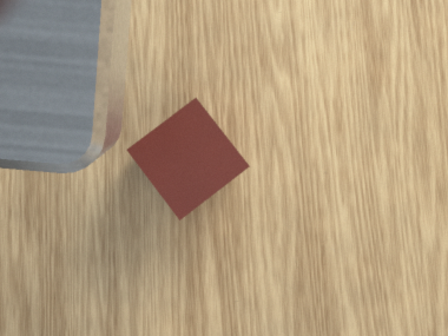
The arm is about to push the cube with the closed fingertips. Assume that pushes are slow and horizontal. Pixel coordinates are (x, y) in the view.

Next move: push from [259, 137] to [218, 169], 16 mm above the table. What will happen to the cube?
It slides, and turns clockwise by about 20° (seen from above).
